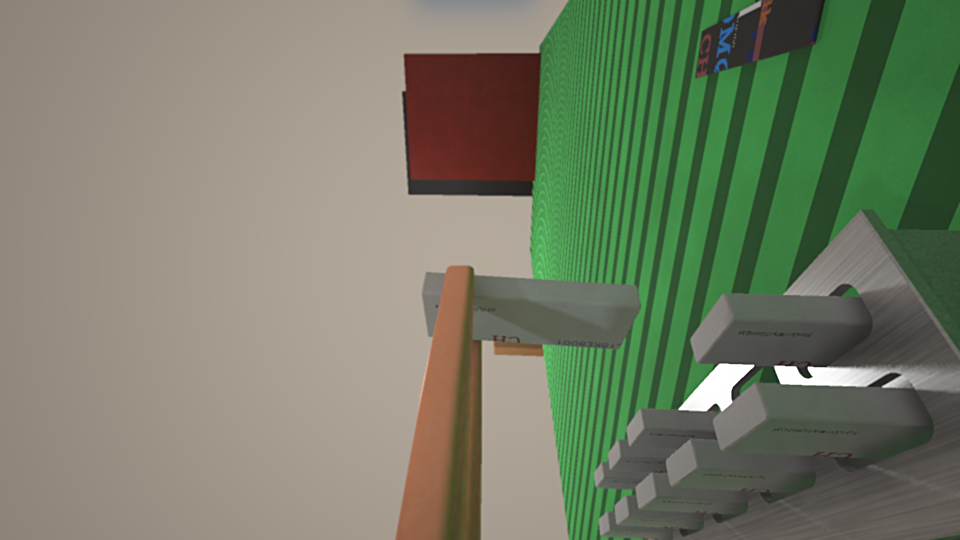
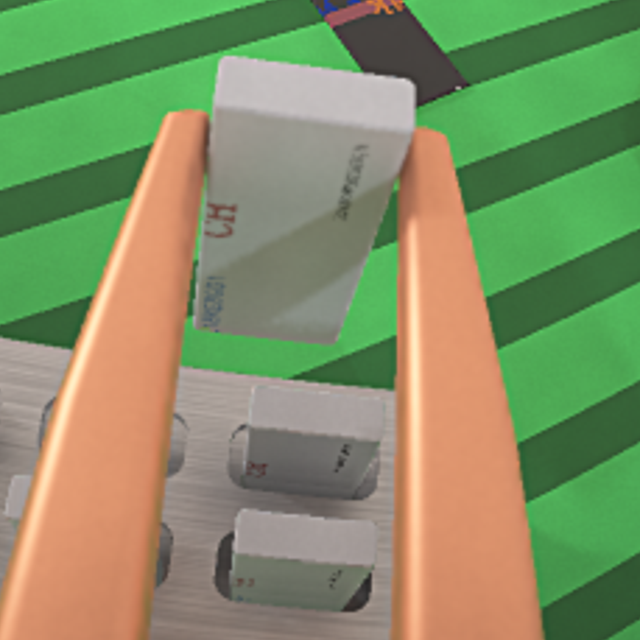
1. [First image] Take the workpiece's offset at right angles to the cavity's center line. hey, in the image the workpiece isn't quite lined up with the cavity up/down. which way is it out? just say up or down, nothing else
up

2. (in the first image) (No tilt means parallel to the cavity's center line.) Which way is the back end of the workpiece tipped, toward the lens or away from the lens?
Toward the lens

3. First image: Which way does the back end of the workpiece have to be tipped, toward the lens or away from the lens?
Away from the lens

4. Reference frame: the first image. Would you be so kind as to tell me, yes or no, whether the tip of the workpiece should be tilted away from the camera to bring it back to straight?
No

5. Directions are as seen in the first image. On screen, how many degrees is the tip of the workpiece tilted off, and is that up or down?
2°, down

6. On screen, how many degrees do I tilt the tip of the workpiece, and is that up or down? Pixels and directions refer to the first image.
2°, up

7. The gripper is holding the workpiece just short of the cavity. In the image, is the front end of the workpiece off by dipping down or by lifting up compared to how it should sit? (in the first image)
down

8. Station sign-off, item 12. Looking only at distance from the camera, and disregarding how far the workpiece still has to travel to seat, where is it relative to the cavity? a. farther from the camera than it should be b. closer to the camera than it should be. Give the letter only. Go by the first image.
b

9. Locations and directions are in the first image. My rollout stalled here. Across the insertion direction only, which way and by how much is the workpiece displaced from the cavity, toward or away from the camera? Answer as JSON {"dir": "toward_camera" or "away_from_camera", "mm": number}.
{"dir": "toward_camera", "mm": 17.8}

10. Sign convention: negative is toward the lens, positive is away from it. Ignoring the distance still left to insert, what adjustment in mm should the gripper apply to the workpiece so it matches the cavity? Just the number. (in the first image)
17.8
